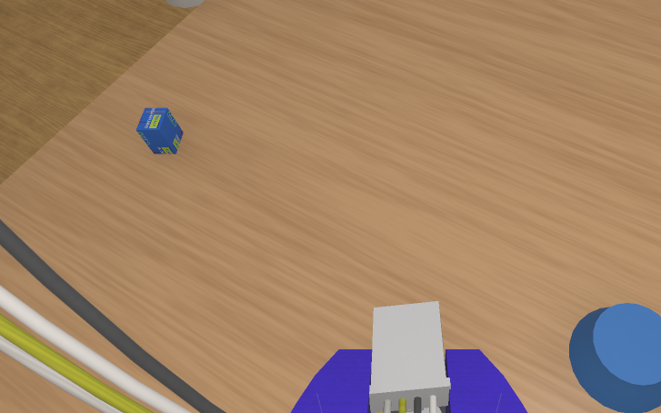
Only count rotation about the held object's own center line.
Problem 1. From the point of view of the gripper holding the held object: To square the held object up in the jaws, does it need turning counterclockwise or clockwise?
clockwise
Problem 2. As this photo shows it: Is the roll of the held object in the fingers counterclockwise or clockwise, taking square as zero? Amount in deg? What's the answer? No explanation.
7 degrees counterclockwise
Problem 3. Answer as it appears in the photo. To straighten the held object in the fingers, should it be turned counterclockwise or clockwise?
clockwise
